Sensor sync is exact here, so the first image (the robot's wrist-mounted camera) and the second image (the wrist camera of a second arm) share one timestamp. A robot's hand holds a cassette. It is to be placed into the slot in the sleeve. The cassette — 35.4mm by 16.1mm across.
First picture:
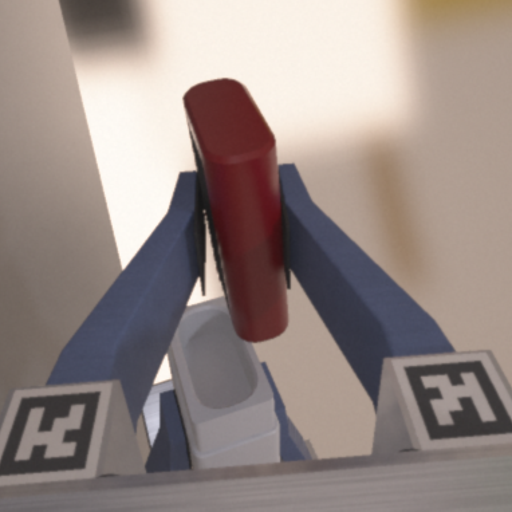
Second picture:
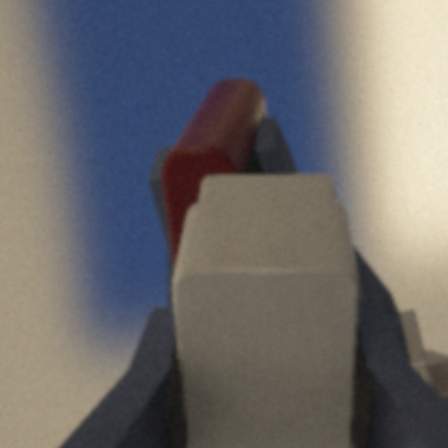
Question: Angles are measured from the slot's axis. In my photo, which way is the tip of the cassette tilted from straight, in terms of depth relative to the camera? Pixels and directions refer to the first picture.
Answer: Away from the camera
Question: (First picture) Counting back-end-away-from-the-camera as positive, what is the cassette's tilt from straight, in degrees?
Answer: -5 degrees
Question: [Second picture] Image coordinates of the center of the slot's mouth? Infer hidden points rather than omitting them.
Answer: (269, 279)
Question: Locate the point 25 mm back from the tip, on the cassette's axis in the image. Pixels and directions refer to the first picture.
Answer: (242, 237)
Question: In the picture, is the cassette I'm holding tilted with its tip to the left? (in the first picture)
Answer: No
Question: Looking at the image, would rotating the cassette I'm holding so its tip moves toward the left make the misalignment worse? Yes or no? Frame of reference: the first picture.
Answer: No
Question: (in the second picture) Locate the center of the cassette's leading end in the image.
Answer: (205, 229)
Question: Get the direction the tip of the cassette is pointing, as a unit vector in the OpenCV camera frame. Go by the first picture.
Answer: [0.09, 0.76, 0.64]
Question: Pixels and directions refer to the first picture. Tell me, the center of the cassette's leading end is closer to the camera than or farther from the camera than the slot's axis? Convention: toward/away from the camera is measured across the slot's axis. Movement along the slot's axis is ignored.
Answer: farther
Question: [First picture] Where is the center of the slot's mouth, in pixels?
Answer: (214, 351)
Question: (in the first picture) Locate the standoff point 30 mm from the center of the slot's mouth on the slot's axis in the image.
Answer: (205, 283)
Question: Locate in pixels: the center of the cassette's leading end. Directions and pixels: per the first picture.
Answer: (250, 295)
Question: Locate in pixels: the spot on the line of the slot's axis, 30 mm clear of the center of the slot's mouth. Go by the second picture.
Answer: (270, 215)
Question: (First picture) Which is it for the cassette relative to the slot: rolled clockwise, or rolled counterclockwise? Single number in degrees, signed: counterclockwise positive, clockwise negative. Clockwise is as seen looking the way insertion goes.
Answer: -4
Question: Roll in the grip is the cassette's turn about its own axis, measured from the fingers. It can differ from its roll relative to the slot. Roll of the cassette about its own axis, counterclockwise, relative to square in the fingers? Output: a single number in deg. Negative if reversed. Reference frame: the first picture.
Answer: 12
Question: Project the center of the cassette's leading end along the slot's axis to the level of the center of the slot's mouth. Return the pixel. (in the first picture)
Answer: (253, 332)
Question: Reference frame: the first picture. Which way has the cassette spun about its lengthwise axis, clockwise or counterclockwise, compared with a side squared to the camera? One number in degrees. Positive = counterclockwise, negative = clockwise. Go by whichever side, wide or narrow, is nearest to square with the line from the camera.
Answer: 9
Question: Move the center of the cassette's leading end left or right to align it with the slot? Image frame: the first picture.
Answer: left
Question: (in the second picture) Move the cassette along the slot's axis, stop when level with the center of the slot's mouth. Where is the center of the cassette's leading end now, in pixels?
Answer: (198, 268)
